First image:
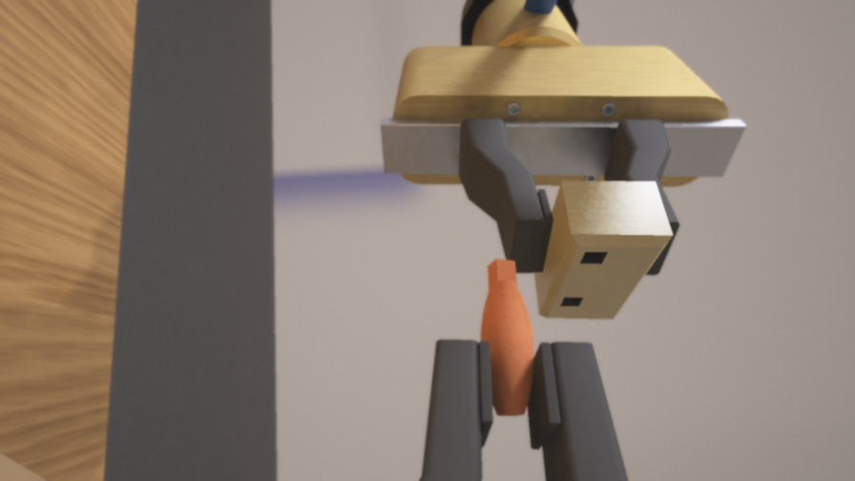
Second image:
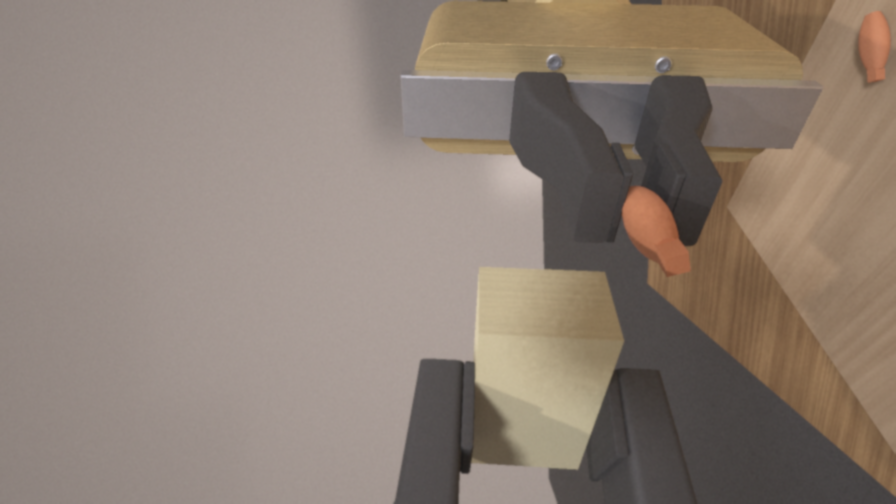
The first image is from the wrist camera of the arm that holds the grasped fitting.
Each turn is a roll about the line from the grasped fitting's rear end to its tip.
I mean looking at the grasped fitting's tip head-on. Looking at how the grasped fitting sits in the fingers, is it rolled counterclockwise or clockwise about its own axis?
Counterclockwise

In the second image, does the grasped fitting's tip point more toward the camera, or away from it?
Toward

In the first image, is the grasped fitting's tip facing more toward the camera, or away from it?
Away
